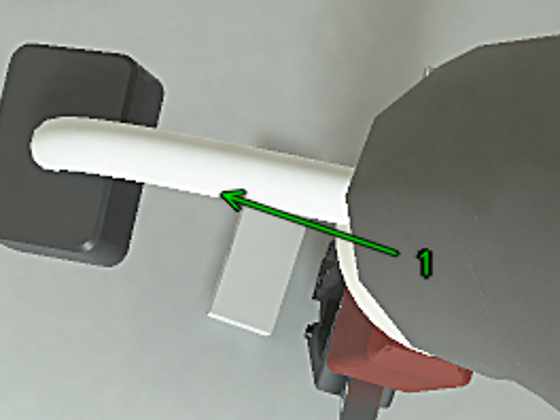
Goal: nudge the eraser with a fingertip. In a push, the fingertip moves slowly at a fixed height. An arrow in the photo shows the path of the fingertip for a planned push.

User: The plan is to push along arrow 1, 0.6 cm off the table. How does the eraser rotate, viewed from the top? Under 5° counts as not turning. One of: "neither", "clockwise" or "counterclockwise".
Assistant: counterclockwise

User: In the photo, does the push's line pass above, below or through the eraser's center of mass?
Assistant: Above it

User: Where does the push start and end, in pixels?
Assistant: From (396, 253) to (224, 195)
